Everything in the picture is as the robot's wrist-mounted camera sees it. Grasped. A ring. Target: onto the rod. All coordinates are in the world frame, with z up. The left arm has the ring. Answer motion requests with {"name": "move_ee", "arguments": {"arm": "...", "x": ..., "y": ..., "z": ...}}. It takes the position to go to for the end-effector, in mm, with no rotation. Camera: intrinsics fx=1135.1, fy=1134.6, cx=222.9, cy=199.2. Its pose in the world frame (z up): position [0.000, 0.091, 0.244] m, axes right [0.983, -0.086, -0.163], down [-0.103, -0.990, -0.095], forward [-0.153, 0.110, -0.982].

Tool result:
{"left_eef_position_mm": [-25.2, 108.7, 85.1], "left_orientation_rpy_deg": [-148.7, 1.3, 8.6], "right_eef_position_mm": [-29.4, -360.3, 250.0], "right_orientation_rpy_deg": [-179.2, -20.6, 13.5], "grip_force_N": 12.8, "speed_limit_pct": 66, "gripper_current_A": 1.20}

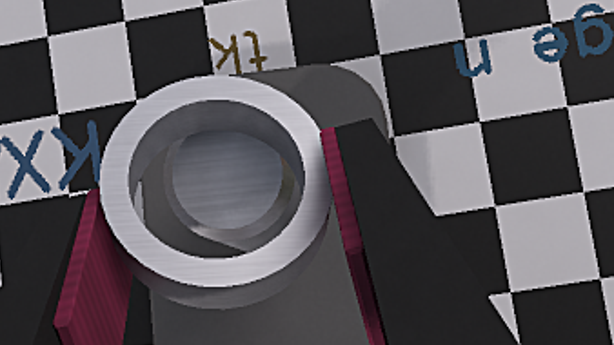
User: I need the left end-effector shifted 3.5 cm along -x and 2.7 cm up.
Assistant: {"name": "move_ee", "arguments": {"arm": "left", "x": -60.2, "y": 108.7, "z": 112.1}}
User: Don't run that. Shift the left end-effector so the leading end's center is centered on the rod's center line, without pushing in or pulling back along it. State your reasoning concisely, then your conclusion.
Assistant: Now at [-25.2, 108.7, 85.1]
Move by [0.8, 5.0, 0.0]
x: -25.2 + 0.8 = -24.4
y: 108.7 + 5.0 = 113.7
z: 85.1 + 0.0 = 85.1
So: {"name": "move_ee", "arguments": {"arm": "left", "x": -24.4, "y": 113.7, "z": 85.1}}
